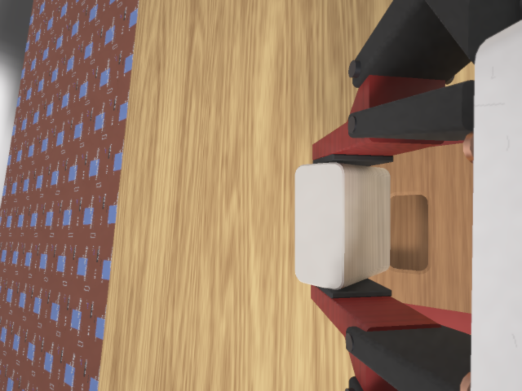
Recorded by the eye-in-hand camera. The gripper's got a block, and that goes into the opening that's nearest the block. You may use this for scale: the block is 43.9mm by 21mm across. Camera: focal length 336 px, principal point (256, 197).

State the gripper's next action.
Tilt the block's back end 6° to the right and 8° toward the top of the picture, pivoting on its leading end. Twist it 3° anticlockwise, as seen from its back end. Move the block 4.2 mm to the left. Then guide it straight in.

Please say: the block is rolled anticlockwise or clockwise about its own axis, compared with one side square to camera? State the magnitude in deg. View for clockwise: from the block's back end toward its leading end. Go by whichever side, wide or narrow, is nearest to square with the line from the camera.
Clockwise, 10°

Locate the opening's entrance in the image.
(406, 231)

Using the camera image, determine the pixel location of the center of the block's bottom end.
(366, 218)

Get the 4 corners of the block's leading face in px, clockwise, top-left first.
(346, 170), (389, 168), (389, 271), (346, 264)

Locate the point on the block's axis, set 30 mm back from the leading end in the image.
(328, 223)

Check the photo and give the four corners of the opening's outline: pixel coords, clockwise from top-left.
(387, 195), (427, 193), (427, 271), (387, 268)

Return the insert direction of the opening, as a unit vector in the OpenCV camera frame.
[0.63, 0.15, 0.77]

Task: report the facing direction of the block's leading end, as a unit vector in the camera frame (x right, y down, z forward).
[0.70, -0.01, 0.71]

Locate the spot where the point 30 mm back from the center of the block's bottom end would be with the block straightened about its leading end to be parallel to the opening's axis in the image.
(336, 211)
